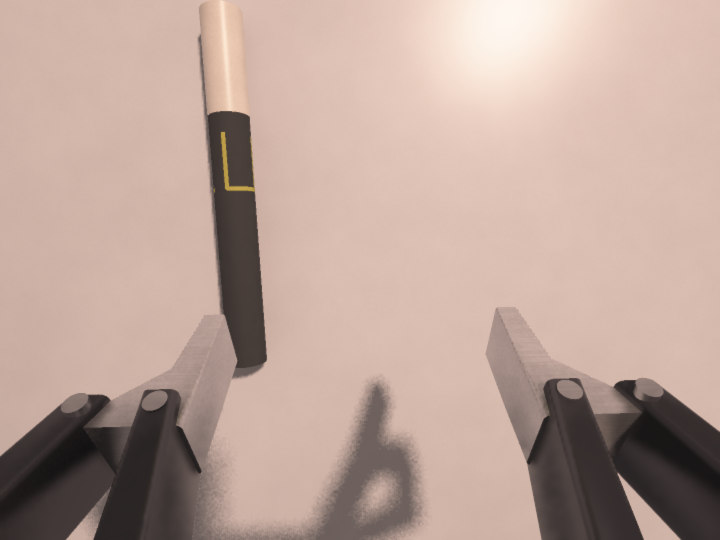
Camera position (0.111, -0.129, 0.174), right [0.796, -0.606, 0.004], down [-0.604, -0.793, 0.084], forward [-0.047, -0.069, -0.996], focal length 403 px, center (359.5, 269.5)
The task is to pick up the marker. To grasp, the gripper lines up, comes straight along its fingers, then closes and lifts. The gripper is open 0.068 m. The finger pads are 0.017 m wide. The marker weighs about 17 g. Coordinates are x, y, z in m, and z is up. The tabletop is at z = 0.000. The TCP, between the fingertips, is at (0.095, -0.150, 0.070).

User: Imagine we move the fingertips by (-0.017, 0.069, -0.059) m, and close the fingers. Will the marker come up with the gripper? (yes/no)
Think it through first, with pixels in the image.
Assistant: Open fingertips: (136, 192) and (307, 187)
Their height above the table: 0.011 m
Way in: clear.
The fingers overlap it by 0.011 m from their tips.
Width at the pads: 0.015 m
Once gripped, the pads press on it head-on.
Weight: about 17 g
Center of mass: (234, 192)
The pads can hold that.
Answer: yes

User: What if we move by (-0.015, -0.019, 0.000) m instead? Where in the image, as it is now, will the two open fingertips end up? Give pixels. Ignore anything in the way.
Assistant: (234, 428) and (488, 421)

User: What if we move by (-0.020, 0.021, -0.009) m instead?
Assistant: (140, 317) and (378, 310)

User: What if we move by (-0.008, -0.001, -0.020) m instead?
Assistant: (233, 339) and (451, 334)

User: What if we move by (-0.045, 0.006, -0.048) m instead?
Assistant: (170, 365) and (346, 360)

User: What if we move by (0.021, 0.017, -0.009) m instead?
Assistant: (263, 238) and (508, 232)

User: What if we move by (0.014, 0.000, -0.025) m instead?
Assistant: (289, 293) and (499, 288)
